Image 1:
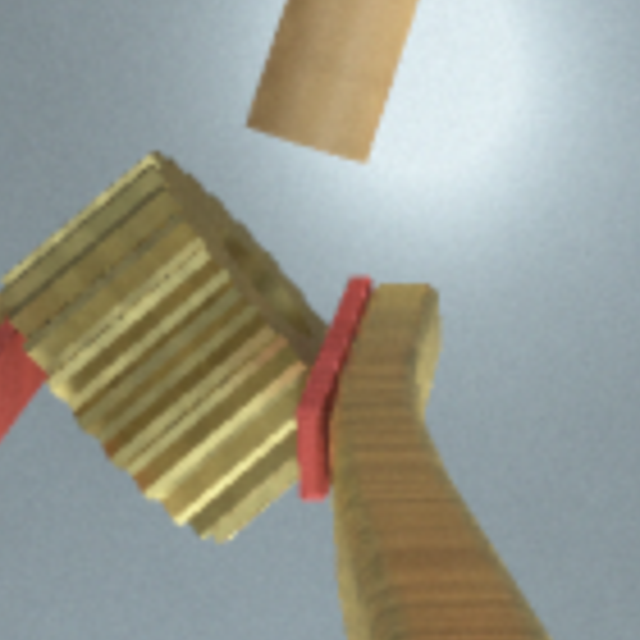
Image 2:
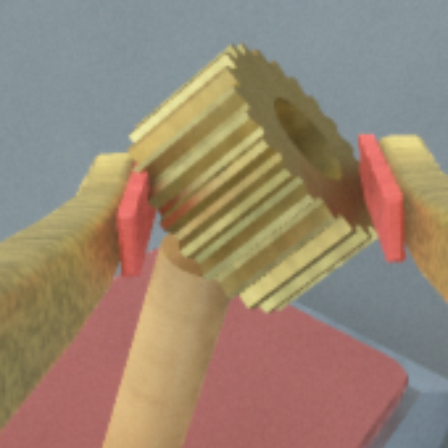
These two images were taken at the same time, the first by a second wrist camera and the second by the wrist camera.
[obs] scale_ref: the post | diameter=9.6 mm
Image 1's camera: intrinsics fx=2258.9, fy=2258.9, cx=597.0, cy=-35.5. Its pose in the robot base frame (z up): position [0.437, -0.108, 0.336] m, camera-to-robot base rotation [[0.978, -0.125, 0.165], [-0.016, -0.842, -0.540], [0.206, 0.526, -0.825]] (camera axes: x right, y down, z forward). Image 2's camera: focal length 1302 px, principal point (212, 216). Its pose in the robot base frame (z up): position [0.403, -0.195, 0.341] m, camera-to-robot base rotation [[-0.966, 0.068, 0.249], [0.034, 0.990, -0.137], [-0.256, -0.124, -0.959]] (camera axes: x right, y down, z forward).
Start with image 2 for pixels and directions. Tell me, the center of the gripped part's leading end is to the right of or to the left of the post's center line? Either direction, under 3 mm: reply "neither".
neither
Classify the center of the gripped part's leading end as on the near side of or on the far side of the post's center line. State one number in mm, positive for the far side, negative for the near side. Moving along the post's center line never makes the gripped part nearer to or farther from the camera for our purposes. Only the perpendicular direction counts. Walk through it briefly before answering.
Image 2: leading end at (210, 215), post at (201, 253)
Image 1: leading end at (264, 281), post at (305, 145)
Let g be the gap along the axis, d the offset away from image 2's camera, and s the offset to the right in image 2
s ≈ -0.3 mm
In image 2 it looks 4.1 mm out along the axis: 0.85 g + 0.52 d = 4.1
In image 1 it looks 10.1 mm out along the axis: 1.0 g - 0.02 d = 10.1
Solving: g = 9.9 mm, d = -8.4 mm
Answer: -8.4
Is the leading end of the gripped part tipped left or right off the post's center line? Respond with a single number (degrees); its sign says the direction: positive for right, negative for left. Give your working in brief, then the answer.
Leading end at (210, 215)
10 mm back along its center line: (282, 159)
If it were straight, that would be at (235, 133)
The difference has a component of 51.8 px right
At about 9.82 px/mm, that's 51.8 / 9.82 = 5.3 mm
Its rear end leans asin(5.3 / 10) = 32° that way, so its leading end points left
Answer: -32
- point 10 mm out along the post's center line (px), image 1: (264, 272)
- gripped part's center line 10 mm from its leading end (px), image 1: (156, 373)
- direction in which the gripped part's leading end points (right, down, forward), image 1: [0.76, -0.65, 0.06]
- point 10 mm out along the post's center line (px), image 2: (224, 180)
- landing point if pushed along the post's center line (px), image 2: (187, 291)
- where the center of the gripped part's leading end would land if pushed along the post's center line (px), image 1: (307, 148)
